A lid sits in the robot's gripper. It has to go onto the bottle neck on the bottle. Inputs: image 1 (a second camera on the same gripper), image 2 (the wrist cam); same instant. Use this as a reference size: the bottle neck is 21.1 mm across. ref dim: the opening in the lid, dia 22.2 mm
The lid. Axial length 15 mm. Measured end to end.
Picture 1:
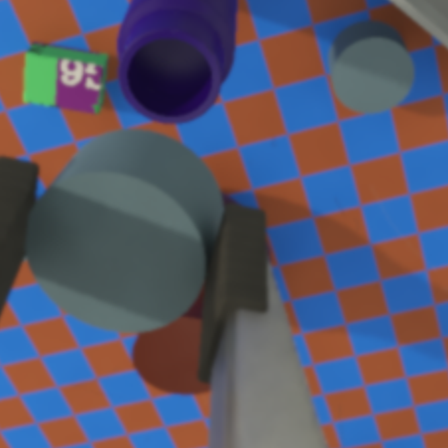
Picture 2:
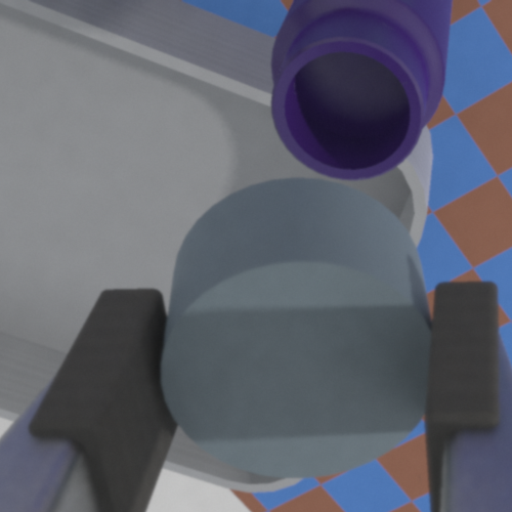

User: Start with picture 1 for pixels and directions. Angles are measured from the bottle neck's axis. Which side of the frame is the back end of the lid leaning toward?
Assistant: Left

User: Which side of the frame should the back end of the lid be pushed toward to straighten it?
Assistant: Right

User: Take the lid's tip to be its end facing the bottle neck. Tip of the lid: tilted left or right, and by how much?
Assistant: Right by 8°

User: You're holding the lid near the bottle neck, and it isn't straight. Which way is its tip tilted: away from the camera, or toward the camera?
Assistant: away
